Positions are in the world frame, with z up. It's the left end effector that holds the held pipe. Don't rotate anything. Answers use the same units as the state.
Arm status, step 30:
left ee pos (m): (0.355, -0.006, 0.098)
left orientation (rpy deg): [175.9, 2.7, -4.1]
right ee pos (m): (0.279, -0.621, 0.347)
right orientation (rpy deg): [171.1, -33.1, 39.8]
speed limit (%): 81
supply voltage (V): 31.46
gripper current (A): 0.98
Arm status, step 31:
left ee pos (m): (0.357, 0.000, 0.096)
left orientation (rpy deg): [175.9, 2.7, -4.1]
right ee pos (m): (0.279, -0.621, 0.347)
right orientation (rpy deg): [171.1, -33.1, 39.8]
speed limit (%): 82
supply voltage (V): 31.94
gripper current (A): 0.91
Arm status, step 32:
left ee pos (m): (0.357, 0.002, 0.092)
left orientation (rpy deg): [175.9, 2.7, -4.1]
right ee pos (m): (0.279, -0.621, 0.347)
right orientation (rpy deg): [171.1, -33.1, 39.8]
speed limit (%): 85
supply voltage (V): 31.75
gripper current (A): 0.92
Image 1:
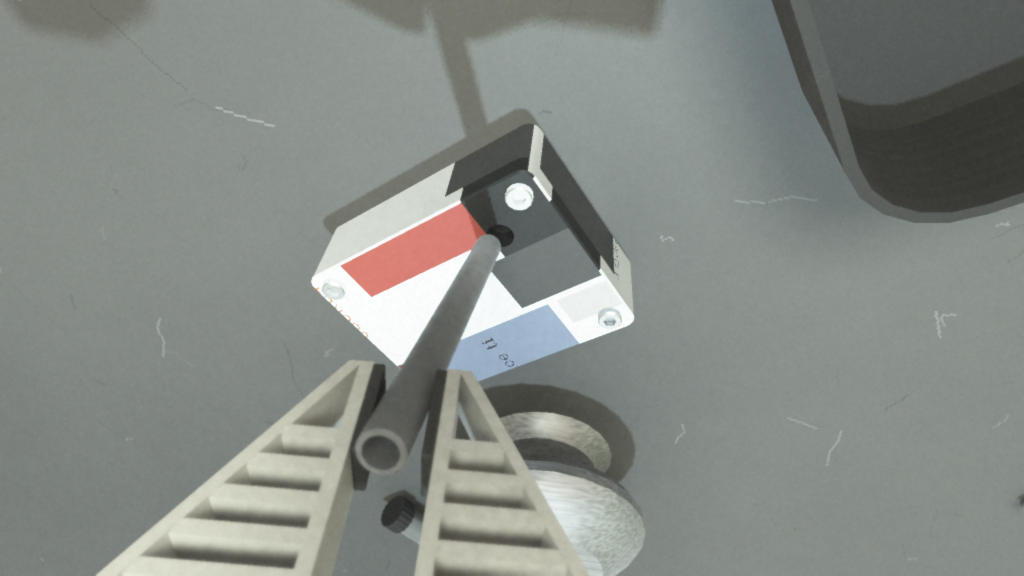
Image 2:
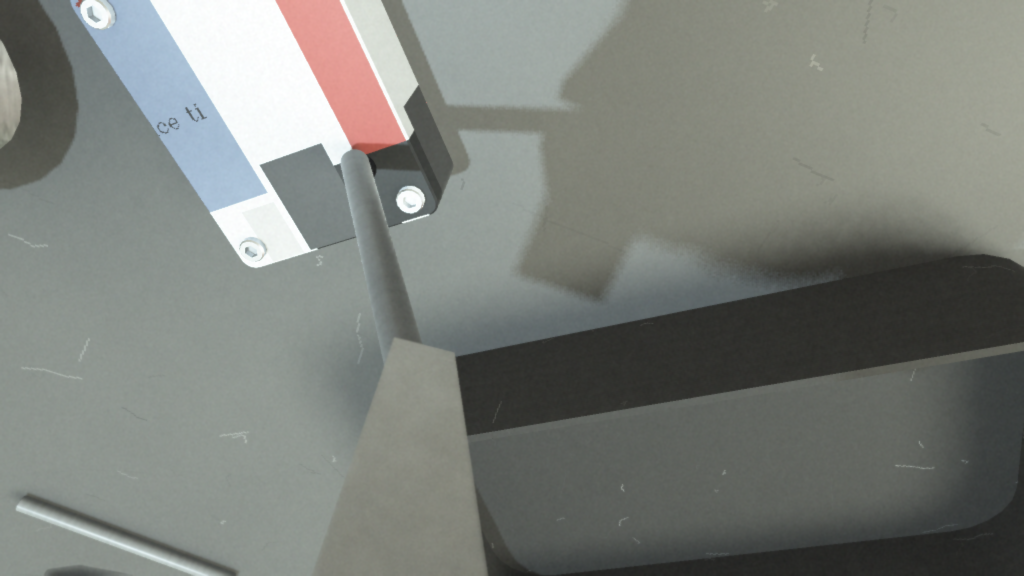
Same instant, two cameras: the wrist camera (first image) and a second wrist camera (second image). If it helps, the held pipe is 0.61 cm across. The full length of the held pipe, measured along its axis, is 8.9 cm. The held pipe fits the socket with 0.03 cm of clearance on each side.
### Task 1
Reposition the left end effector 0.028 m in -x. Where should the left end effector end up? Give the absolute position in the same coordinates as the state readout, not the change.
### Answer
(0.329, 0.002, 0.092)
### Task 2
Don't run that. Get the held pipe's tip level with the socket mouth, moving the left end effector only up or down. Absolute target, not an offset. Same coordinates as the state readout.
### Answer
(0.357, 0.002, 0.089)
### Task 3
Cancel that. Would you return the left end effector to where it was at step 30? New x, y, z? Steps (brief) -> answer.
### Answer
Now at (0.357, 0.002, 0.092)
Move by (-0.002, -0.008, 0.006)
x: 0.357 - 0.002 = 0.355
y: 0.002 - 0.008 = -0.006
z: 0.092 + 0.006 = 0.098
=> (0.355, -0.006, 0.098)
